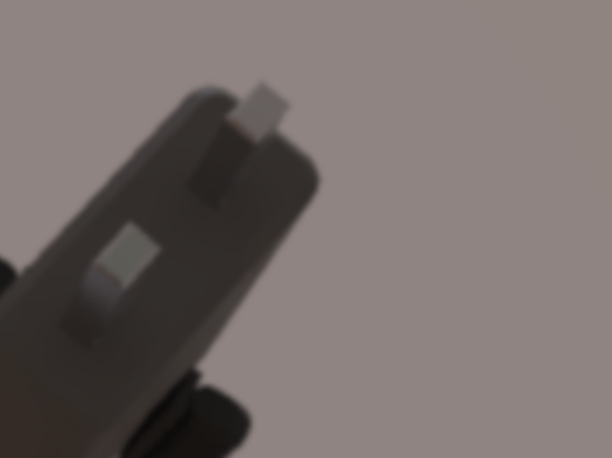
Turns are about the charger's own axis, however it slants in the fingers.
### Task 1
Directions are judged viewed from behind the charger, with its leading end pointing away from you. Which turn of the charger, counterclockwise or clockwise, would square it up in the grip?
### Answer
clockwise
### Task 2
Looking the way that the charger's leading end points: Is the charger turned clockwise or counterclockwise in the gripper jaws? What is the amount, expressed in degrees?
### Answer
counterclockwise, 12°
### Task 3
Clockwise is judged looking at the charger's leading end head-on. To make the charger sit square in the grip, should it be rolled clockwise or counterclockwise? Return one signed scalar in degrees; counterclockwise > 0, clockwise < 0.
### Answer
12
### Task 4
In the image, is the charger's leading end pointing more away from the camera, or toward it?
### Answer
toward
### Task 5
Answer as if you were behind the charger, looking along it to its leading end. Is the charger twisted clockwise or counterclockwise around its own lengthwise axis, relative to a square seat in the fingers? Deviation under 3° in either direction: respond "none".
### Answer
counterclockwise
